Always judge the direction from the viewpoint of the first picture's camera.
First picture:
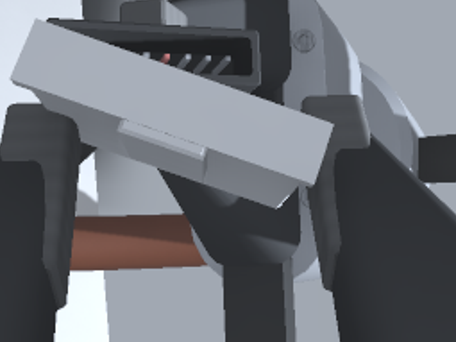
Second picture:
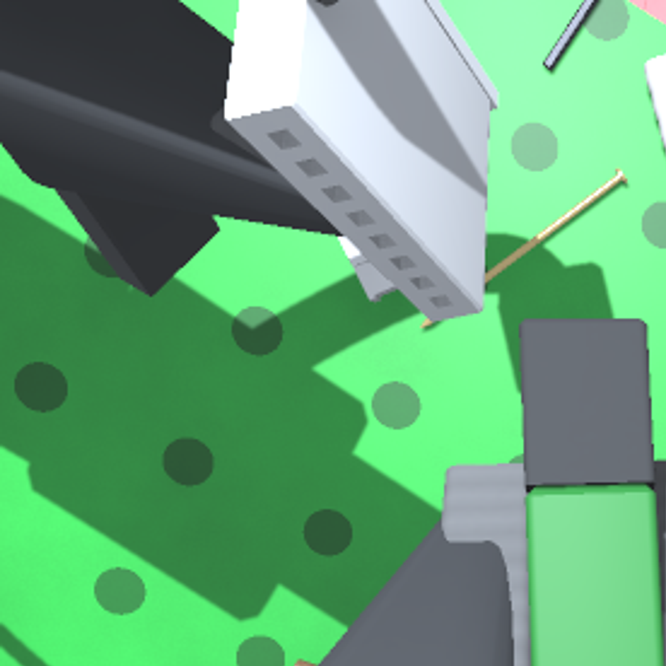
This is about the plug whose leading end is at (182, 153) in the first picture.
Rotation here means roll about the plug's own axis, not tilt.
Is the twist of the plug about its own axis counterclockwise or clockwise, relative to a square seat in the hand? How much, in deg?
Clockwise, 22 degrees
